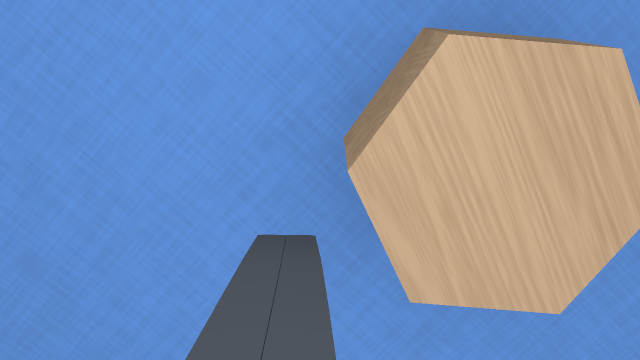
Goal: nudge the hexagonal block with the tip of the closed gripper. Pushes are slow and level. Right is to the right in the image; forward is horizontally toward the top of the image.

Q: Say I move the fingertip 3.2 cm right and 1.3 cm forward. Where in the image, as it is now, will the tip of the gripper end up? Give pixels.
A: (413, 196)

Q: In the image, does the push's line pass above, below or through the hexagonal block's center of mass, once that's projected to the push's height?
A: Through it

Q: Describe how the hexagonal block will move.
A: It slides along with almost no turn.
